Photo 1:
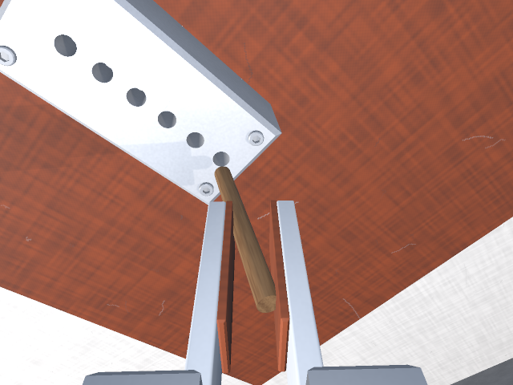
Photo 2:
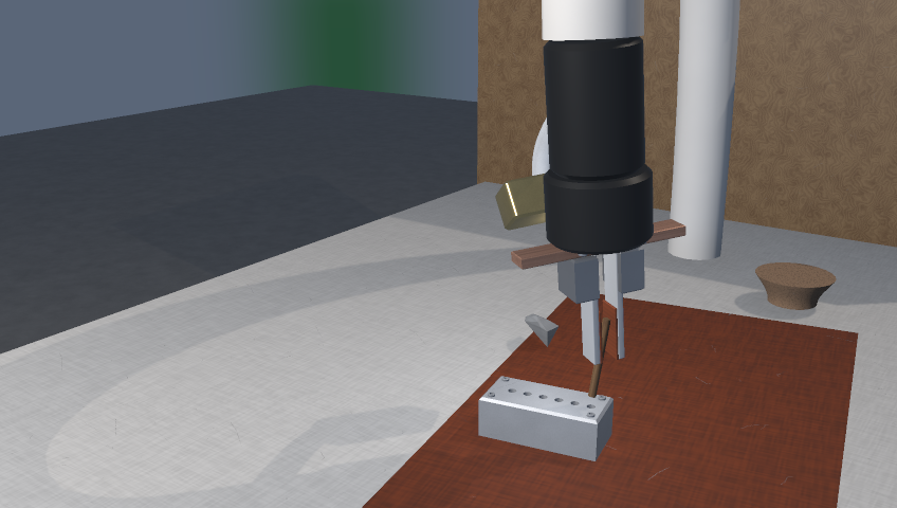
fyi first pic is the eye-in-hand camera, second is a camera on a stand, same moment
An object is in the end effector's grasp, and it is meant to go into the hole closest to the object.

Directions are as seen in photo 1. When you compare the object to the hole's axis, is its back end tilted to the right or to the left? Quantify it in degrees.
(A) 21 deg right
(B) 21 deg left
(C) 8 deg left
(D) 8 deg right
D

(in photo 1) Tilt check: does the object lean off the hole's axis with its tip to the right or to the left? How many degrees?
left, 8 deg

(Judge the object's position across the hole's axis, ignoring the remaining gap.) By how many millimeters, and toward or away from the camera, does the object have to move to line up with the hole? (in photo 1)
0.7 mm toward the camera.

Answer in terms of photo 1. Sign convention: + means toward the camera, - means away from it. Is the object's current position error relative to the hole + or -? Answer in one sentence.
The error is -.

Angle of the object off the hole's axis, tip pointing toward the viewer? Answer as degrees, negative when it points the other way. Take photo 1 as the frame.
0
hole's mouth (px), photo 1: [221, 159]
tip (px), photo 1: [222, 173]
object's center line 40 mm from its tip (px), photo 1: [259, 278]
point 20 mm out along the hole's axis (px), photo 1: [224, 198]
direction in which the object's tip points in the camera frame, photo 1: [-0.25, -0.55, 0.80]
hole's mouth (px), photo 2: [591, 406]
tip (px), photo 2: [592, 395]
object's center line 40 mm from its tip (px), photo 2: [604, 329]
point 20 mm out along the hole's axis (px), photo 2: [592, 374]
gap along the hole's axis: 6.9 mm
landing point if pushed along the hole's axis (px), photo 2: [591, 407]
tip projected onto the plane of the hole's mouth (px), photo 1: [221, 161]

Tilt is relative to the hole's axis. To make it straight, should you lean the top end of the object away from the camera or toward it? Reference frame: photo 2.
toward
